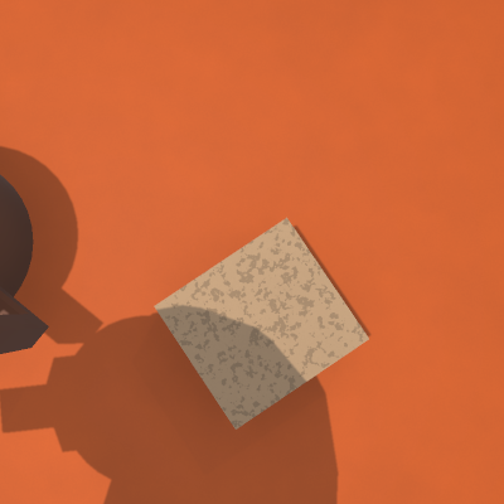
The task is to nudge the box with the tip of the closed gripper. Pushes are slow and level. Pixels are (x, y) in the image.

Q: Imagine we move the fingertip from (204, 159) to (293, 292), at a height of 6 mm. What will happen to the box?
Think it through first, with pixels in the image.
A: In the image, it goes mostly down.
The center of mass is at (259, 321).
The push's line passes right of the center of mass.
Pushing down, right of the center of mass, turns it clockwise.
Answer: It slides, and turns clockwise by about 35° (seen from above).
